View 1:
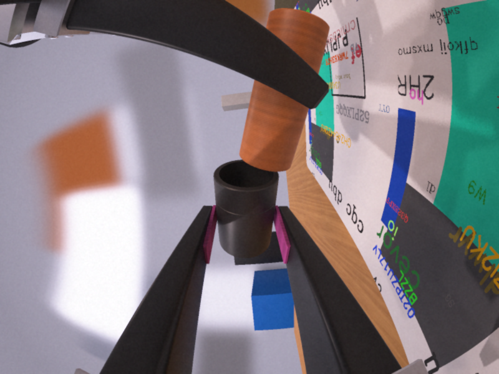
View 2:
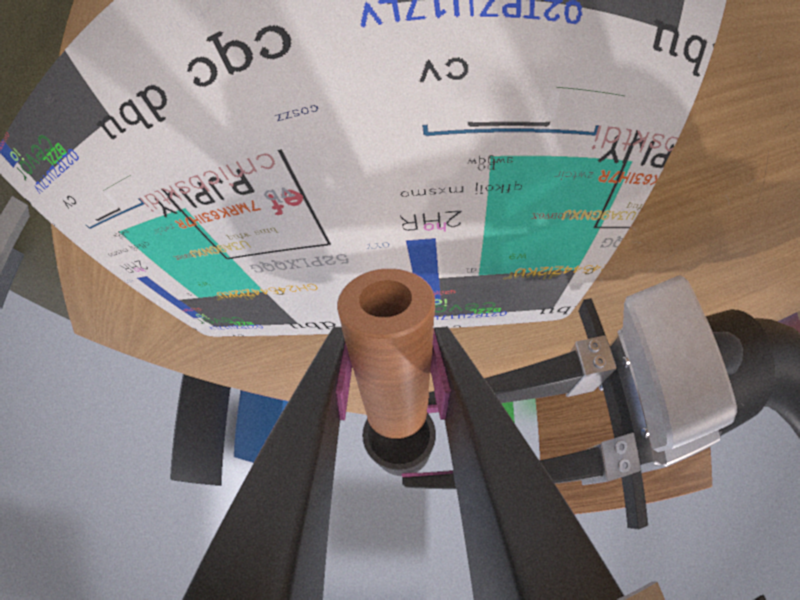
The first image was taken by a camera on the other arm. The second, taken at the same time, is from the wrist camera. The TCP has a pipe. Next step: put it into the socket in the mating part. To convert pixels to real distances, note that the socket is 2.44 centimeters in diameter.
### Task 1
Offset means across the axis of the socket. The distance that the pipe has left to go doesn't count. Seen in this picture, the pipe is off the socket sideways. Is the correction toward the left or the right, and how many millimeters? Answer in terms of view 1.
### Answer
Toward the left, 8.1 mm
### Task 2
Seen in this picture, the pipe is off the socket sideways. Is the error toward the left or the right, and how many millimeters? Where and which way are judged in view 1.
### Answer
Toward the right, 8.1 mm
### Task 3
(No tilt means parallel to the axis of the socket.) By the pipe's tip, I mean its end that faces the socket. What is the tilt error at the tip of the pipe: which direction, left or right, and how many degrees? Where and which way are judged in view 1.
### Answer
Left, 10°
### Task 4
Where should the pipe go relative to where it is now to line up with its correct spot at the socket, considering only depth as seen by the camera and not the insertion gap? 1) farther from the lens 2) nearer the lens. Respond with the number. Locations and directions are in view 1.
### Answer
2
